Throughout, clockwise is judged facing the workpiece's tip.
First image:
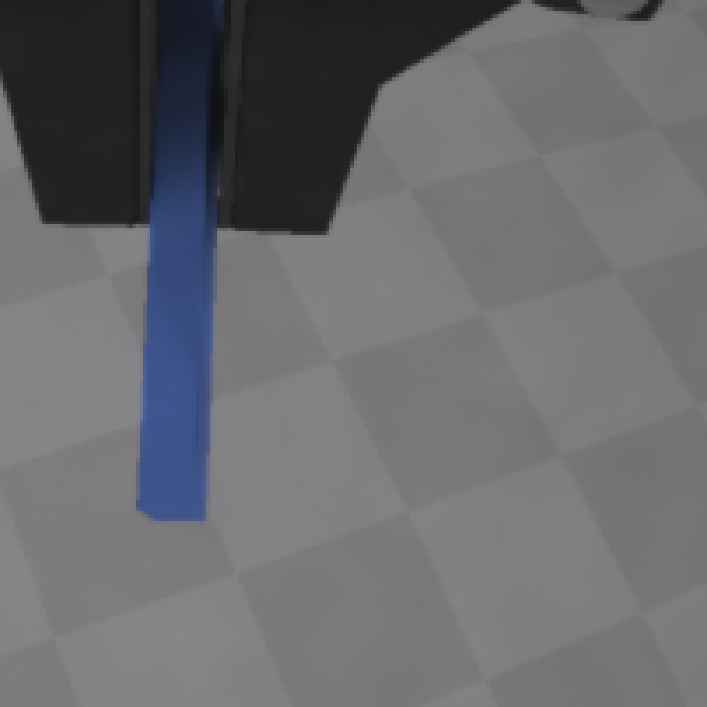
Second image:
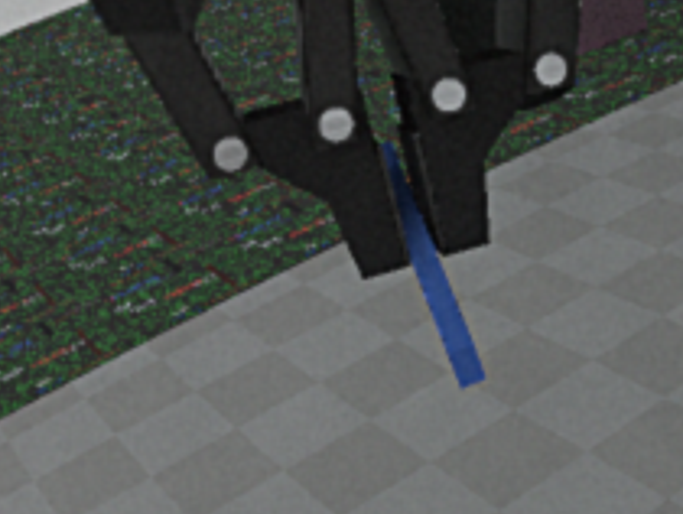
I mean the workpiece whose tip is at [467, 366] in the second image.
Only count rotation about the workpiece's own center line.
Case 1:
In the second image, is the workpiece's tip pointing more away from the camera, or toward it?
Toward

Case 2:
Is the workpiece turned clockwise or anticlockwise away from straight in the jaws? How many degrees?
Anticlockwise, 7 deg

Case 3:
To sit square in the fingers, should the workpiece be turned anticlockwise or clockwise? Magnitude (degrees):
Clockwise, 7 deg
